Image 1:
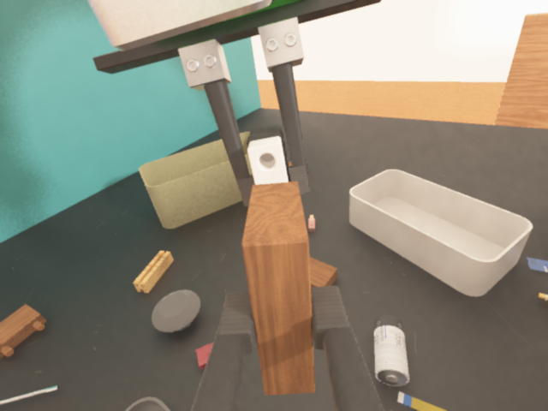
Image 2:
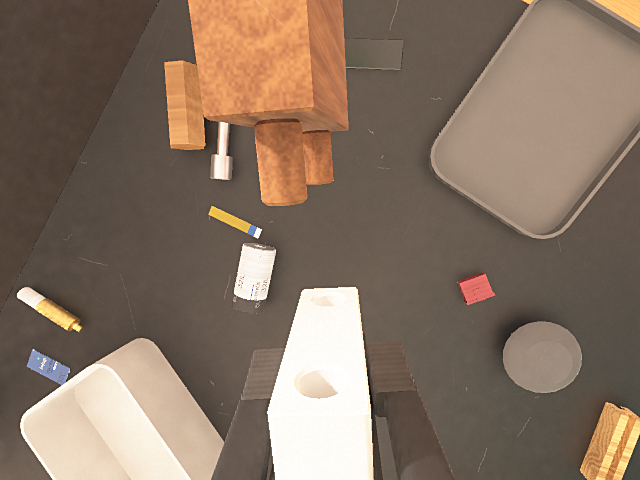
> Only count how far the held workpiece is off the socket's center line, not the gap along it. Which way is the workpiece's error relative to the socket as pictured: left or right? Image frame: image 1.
Right
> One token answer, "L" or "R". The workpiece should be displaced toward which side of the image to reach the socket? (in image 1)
L
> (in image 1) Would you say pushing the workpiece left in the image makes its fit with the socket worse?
No
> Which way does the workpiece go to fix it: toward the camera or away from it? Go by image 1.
Toward the camera, 3.2 mm.
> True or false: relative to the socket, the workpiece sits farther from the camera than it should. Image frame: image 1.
True
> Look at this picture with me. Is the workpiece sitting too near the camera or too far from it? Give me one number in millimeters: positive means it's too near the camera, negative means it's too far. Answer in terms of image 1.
-3.2 mm
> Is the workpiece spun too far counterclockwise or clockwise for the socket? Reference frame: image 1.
Clockwise
